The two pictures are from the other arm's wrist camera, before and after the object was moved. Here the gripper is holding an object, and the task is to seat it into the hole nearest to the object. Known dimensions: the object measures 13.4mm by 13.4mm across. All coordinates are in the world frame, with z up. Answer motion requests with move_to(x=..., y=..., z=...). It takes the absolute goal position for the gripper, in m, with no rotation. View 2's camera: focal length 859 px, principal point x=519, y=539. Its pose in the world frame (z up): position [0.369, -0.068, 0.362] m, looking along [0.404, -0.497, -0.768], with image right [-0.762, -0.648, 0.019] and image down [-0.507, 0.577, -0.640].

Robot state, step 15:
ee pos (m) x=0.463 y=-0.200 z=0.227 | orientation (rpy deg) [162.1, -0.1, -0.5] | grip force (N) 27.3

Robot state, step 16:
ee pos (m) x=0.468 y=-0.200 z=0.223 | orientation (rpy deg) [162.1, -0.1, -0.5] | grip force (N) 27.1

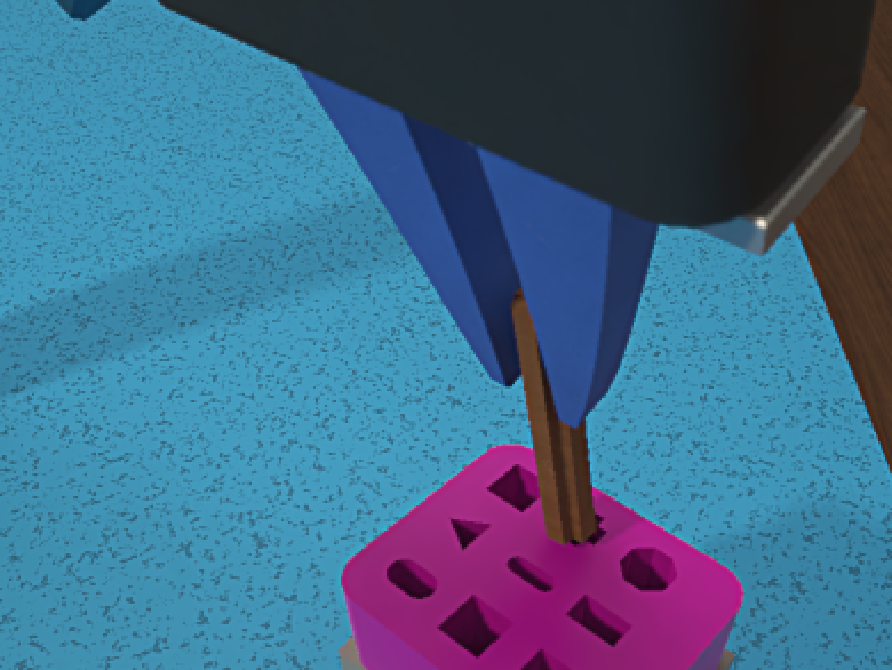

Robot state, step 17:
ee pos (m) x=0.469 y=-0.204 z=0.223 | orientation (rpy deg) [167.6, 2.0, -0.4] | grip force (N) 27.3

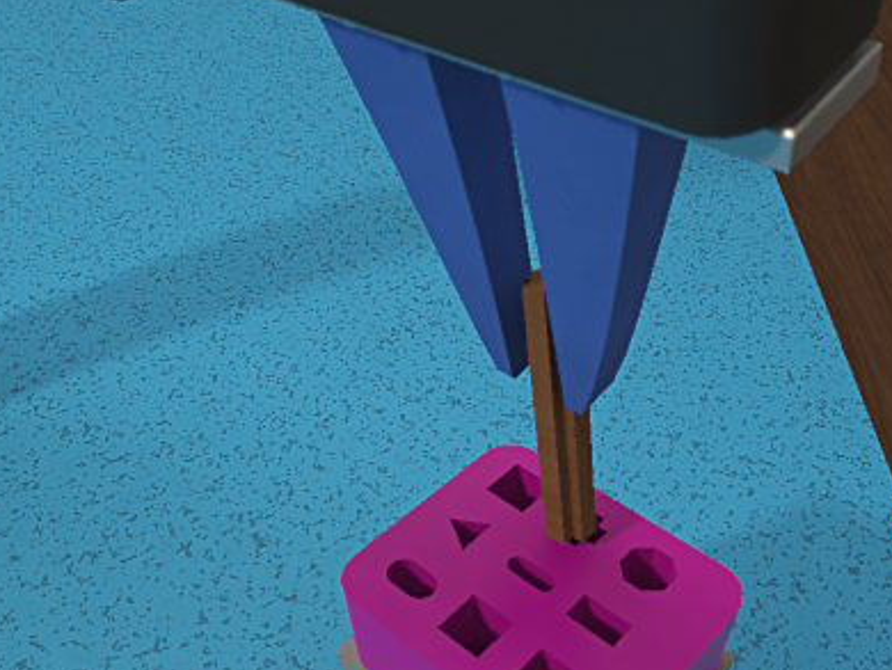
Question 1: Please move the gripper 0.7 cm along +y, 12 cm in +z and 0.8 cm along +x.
move_to(x=0.477, y=-0.197, z=0.343)
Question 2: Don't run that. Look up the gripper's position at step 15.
x=0.463 y=-0.200 z=0.227
